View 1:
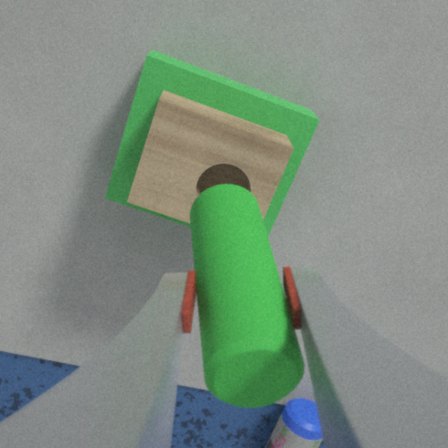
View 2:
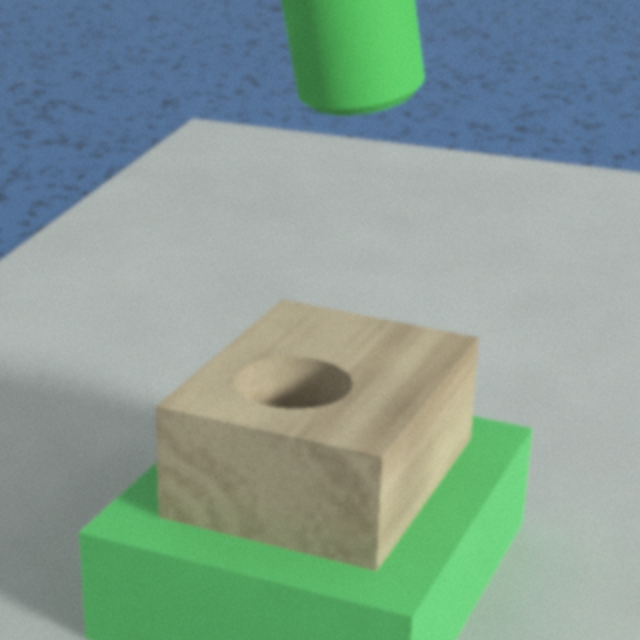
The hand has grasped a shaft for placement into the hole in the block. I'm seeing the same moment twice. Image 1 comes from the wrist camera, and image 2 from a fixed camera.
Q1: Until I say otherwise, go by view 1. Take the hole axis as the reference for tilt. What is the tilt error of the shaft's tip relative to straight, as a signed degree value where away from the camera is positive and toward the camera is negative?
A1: -11°
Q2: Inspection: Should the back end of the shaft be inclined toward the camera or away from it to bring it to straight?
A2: The back end should be inclined 11° toward the camera.
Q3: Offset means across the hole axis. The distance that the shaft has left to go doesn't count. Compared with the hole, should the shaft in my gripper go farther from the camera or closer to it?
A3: It should go farther from the camera.
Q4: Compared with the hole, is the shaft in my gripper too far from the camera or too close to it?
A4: It's too close to the camera.
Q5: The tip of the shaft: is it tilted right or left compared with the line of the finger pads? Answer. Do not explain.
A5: left
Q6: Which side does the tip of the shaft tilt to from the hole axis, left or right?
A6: left
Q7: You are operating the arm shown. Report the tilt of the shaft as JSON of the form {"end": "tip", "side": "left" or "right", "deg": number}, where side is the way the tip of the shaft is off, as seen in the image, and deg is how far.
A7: {"end": "tip", "side": "left", "deg": 4}
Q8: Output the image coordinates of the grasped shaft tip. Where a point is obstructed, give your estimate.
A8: [224, 212]
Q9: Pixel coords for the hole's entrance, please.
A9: [223, 190]
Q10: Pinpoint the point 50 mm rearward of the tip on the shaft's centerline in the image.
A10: [251, 354]
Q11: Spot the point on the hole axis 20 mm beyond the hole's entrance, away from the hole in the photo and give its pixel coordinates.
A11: [224, 211]
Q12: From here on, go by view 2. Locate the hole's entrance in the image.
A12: [293, 381]
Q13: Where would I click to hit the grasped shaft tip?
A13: [362, 96]
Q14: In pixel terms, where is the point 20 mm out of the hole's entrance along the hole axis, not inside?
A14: [295, 258]
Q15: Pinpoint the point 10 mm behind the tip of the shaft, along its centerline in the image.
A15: [351, 24]
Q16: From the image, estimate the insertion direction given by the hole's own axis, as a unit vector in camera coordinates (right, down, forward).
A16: [-0.05, 0.87, 0.48]
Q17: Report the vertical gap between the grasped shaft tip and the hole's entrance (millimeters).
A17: 44 mm
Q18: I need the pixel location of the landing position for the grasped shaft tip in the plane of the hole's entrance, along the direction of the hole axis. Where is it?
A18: [350, 382]
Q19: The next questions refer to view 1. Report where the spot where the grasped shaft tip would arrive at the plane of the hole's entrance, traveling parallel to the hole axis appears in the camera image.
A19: [221, 164]
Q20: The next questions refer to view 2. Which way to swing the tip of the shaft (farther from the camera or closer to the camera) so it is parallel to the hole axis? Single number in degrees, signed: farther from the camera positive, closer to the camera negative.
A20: -4
